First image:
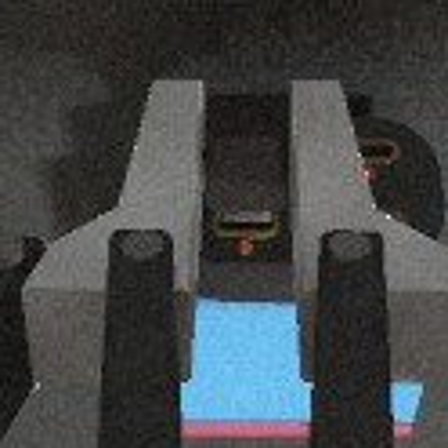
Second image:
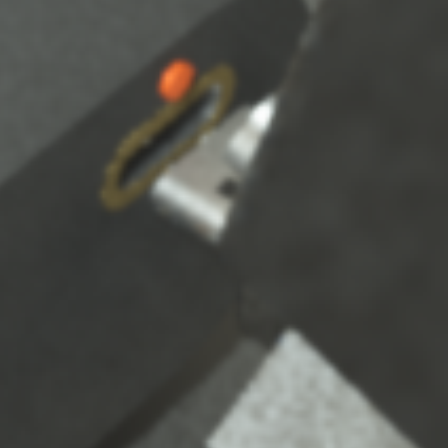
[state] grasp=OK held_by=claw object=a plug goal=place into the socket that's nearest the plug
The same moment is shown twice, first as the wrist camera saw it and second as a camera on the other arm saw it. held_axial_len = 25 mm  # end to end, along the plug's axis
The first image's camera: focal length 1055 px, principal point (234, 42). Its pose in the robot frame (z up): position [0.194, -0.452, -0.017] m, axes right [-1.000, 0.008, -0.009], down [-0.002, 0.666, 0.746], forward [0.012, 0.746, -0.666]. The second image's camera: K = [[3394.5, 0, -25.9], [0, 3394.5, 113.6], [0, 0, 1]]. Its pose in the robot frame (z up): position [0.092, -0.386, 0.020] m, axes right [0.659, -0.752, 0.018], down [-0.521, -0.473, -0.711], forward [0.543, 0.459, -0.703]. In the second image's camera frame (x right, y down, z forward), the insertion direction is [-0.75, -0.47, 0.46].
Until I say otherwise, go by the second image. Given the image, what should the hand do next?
It's lined up and straight, so push it straight in.
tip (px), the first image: (246, 216)
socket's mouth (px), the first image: (246, 223)
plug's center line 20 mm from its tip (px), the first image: (246, 136)
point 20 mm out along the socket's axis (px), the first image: (246, 145)
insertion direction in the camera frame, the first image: [0.01, 0.67, 0.75]
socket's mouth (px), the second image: (168, 137)
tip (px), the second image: (198, 155)
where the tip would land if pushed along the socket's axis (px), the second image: (168, 137)
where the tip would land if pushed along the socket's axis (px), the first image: (246, 223)
